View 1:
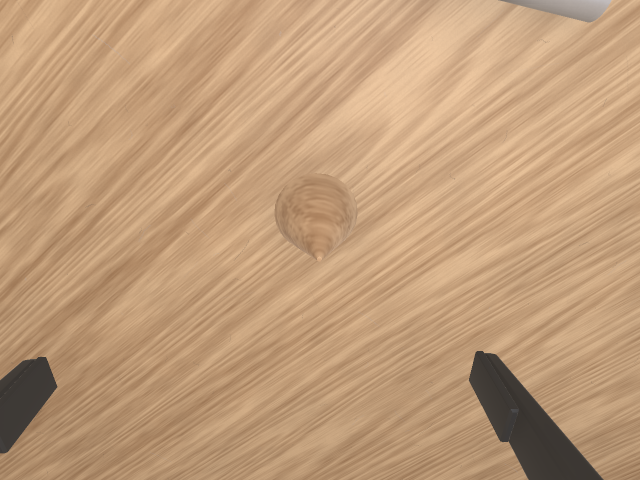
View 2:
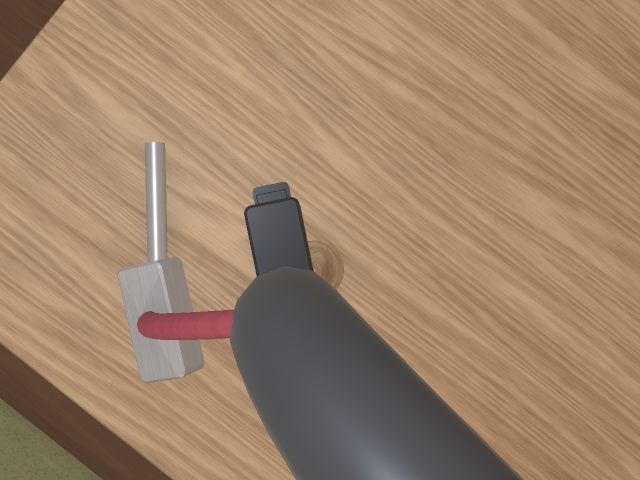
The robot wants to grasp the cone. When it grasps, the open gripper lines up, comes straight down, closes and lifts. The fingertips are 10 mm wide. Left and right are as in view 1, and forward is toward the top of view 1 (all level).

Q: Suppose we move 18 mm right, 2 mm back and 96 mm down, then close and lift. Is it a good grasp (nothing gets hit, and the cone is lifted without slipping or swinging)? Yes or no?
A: No

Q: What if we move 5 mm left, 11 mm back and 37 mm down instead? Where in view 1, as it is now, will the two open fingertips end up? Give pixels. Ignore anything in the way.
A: [112, 317] and [411, 315]

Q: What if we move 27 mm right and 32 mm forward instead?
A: [134, 255] and [611, 254]

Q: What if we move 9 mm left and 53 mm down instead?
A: [112, 268] and [393, 266]

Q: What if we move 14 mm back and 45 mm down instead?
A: [136, 310] and [419, 308]
